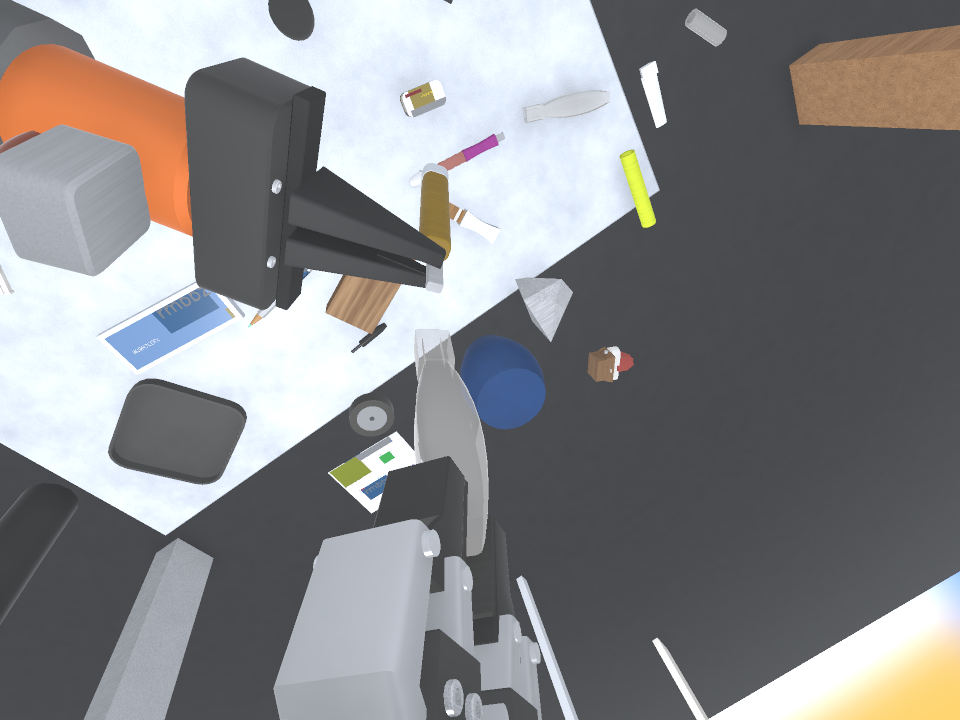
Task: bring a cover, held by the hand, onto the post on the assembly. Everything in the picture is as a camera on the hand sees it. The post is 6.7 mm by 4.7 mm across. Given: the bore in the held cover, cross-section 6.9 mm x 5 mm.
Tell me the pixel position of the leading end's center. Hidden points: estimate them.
(431, 340)
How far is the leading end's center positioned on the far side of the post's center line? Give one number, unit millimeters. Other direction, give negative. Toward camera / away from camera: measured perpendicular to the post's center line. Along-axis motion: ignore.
4.7
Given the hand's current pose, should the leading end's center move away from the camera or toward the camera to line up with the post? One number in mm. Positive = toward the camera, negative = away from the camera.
4.7
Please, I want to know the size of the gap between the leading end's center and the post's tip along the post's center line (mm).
27.4 mm
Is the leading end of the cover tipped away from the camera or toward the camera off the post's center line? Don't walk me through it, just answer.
Away
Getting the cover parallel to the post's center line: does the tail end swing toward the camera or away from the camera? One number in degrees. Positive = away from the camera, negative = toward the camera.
5
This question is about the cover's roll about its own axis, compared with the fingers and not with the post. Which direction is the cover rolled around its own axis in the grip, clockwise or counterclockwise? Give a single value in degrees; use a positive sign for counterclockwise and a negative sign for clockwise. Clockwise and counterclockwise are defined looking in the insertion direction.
-30
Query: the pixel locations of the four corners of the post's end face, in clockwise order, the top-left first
(428, 280), (443, 285), (440, 293), (425, 289)
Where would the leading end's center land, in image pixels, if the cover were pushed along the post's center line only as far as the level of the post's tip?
(431, 296)
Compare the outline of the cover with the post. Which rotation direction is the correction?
Clockwise
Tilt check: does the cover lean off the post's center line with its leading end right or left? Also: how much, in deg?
Left, 6 degrees
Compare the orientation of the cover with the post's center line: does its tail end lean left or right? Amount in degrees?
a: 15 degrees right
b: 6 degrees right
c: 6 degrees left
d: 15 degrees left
b
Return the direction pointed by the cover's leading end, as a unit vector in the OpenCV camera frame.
[-0.18, -0.64, 0.75]
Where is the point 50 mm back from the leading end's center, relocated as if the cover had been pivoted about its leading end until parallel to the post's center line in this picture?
(430, 452)
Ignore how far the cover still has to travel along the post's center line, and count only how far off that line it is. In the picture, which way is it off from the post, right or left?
left
